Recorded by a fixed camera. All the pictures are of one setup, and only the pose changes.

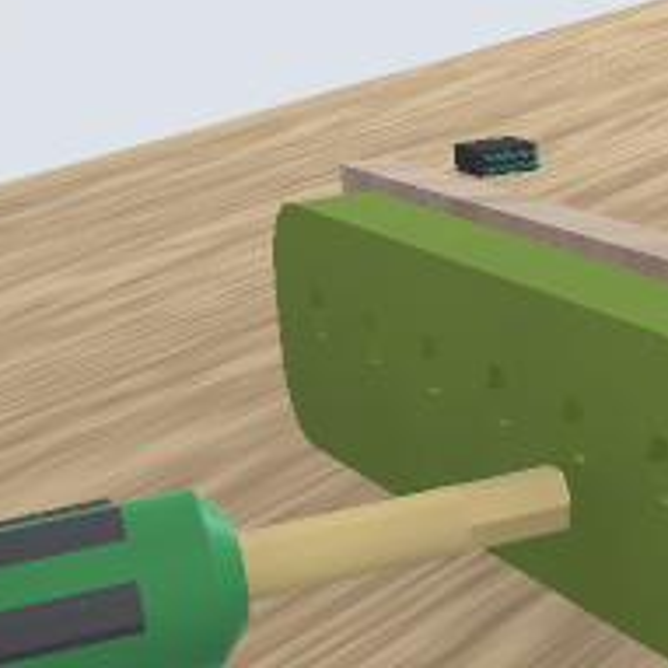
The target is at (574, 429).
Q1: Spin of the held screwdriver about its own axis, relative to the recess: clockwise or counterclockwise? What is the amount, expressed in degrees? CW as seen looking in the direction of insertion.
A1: 2 degrees clockwise
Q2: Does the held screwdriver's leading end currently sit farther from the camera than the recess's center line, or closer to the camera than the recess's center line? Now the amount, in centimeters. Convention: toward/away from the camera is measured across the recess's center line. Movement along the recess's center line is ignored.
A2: 0.19 cm closer
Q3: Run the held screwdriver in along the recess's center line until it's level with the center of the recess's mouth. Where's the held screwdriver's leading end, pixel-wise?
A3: (592, 490)
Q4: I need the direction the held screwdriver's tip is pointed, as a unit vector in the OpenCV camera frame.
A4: [0.95, -0.16, 0.26]

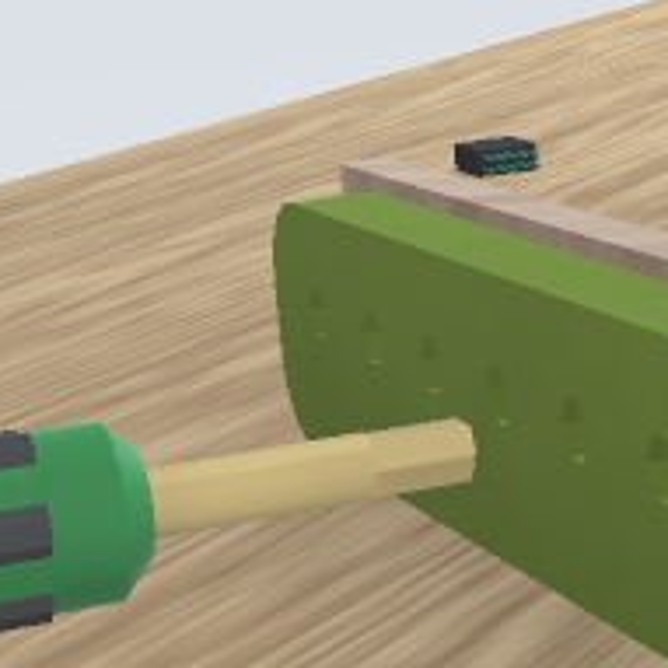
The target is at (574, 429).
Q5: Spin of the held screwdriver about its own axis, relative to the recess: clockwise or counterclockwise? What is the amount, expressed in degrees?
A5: 0 degrees
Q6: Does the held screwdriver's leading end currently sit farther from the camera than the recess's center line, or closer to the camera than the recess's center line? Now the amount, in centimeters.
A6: 0.00 cm
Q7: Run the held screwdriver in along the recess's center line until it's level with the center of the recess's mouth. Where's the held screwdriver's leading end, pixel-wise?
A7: (574, 429)
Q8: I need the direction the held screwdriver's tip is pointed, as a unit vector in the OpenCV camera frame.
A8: [0.93, -0.10, 0.34]

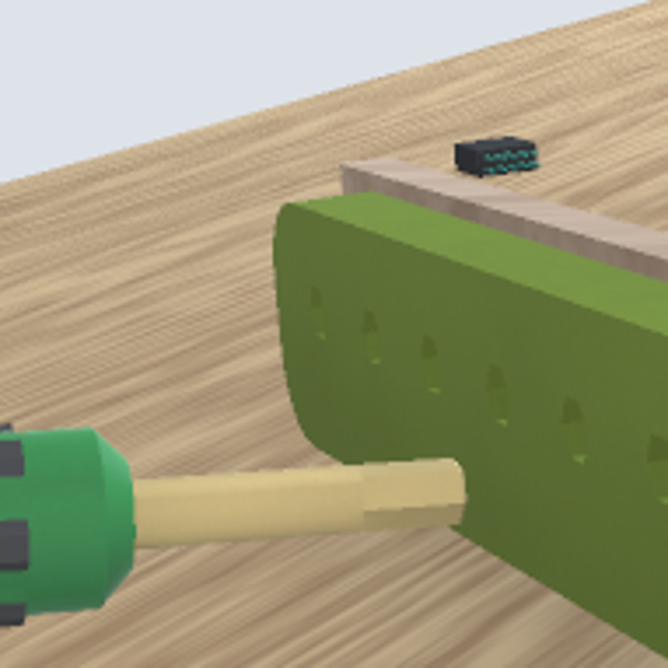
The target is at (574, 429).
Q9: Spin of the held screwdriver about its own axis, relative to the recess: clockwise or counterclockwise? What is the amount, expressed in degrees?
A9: 9 degrees clockwise
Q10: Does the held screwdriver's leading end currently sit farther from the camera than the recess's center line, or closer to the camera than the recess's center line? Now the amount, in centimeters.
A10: 0.12 cm farther
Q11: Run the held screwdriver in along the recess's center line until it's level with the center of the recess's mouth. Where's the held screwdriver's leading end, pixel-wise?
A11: (577, 469)
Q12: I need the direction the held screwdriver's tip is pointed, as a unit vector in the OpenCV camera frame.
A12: [0.96, -0.01, 0.28]

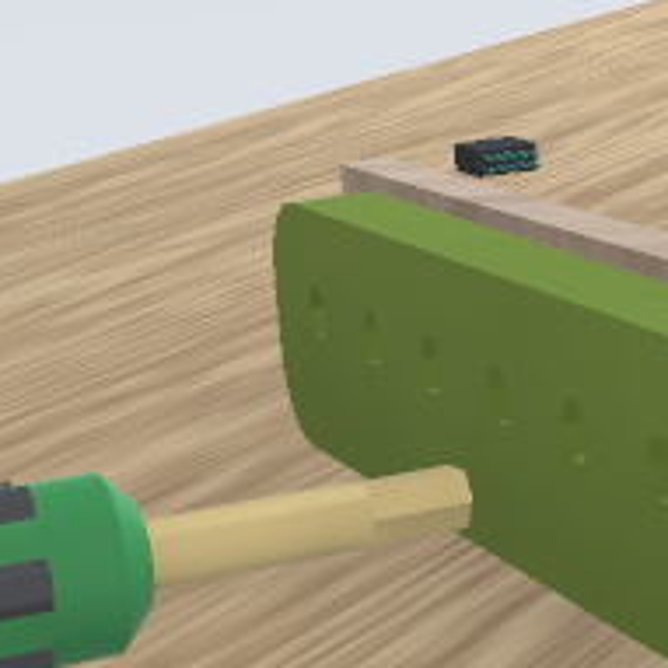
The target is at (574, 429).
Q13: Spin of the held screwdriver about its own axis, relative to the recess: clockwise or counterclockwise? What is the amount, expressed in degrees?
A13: 0 degrees
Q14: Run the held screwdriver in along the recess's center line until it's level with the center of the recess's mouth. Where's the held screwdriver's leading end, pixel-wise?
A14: (579, 474)
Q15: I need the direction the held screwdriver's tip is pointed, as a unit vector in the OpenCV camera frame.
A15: [0.92, -0.10, 0.38]

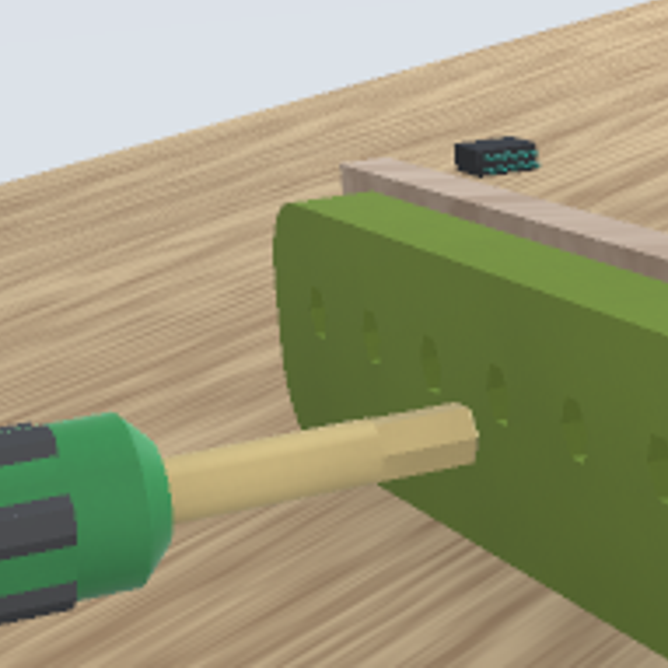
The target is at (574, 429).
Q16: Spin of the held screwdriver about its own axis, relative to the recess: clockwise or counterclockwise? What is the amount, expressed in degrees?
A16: 0 degrees
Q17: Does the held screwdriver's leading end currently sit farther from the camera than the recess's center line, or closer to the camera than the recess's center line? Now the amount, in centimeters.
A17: 0.76 cm farther
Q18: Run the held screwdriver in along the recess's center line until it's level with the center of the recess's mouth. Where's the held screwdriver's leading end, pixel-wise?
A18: (546, 418)
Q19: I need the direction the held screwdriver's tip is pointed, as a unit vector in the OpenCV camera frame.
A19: [0.91, -0.11, 0.39]

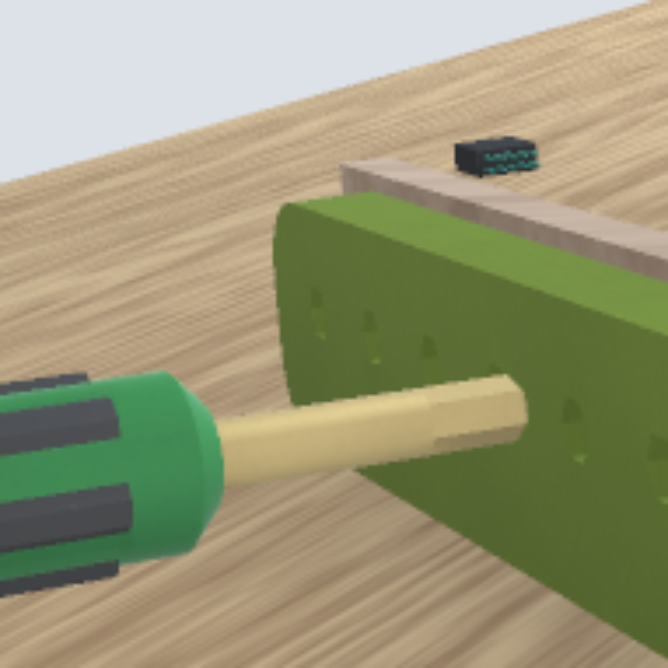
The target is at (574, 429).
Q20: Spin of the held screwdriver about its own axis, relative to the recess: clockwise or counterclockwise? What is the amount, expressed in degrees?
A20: 20 degrees clockwise
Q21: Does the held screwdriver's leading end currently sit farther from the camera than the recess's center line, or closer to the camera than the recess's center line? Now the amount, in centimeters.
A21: 0.17 cm closer
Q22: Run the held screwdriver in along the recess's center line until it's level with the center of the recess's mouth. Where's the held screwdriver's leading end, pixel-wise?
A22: (575, 397)
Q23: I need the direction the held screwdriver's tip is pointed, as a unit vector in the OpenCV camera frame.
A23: [0.89, -0.06, 0.45]

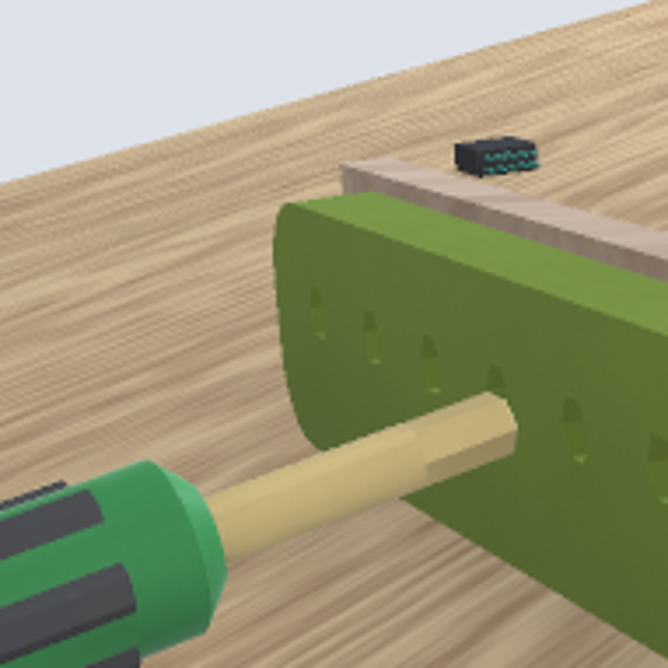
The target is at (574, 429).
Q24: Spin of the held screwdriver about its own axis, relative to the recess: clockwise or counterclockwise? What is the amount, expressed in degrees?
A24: 5 degrees clockwise
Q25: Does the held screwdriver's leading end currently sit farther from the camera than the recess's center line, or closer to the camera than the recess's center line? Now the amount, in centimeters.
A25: 0.10 cm closer
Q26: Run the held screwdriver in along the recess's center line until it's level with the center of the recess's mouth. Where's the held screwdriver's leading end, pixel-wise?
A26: (574, 408)
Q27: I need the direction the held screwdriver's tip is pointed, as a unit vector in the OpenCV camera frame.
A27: [0.86, -0.24, 0.44]

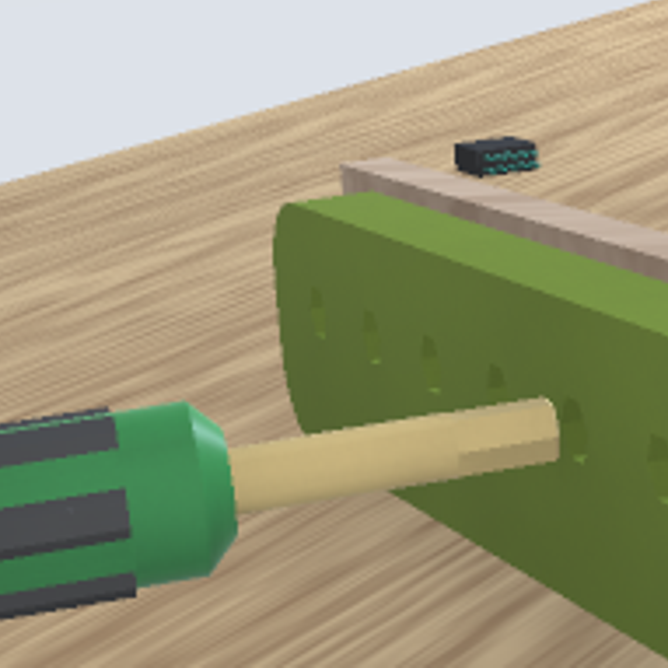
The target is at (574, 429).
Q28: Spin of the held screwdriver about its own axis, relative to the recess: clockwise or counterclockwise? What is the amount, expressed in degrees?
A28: 4 degrees clockwise
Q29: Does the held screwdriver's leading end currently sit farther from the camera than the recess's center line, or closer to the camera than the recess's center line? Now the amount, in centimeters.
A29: 0.15 cm farther
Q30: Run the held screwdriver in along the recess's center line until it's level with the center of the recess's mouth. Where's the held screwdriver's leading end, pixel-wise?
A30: (568, 425)
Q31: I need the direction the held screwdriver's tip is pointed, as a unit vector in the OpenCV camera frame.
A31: [0.97, -0.12, 0.20]
